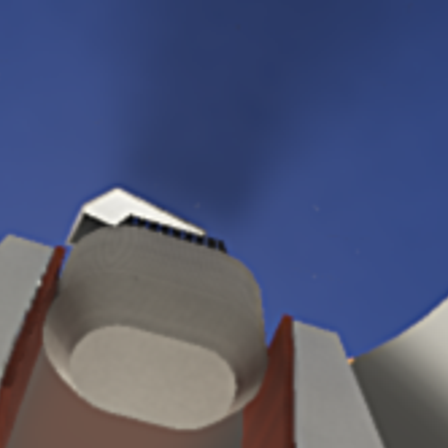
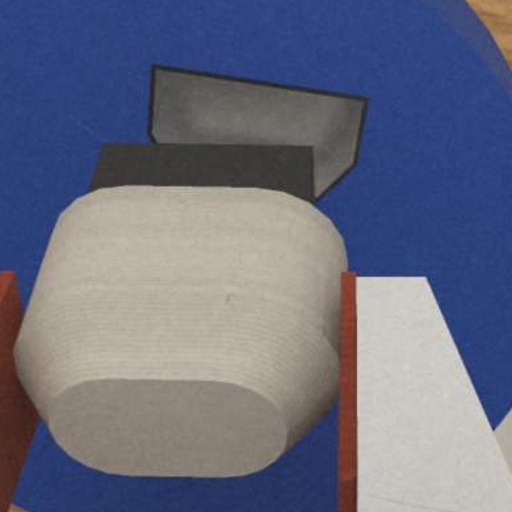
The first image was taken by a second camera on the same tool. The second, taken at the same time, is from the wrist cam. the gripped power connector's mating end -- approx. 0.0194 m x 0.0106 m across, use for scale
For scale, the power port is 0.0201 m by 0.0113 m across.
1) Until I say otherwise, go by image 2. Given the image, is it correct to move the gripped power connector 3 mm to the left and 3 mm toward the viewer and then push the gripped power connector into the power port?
Not yet. That move goes the wrong way. Tilt the gripped power connector's back end 8° toward the viewer, pivoting on its tip. Roll it 9° clockwise, as seen from its back end. Shift the gripped power connector 3 mm to the right and 3 mm toward the viewer. Then guide it straight in.
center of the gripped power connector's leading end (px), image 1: [166, 259]
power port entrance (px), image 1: [144, 241]
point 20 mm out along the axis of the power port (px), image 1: [123, 319]
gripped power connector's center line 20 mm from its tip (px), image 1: [158, 329]
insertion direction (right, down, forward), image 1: [-0.01, -0.61, 0.79]
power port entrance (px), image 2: [254, 138]
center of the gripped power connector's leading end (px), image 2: [213, 189]
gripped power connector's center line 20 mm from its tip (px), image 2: [186, 332]
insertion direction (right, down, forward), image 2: [-0.01, -0.61, 0.79]
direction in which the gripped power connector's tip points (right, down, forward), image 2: [0.02, -0.71, 0.70]
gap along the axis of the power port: 7 mm
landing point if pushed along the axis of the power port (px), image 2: [219, 157]
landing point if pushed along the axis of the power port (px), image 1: [171, 236]
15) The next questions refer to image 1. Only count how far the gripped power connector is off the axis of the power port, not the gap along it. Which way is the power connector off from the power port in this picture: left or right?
right
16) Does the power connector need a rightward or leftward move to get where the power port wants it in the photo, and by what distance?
Leftward, 4 mm
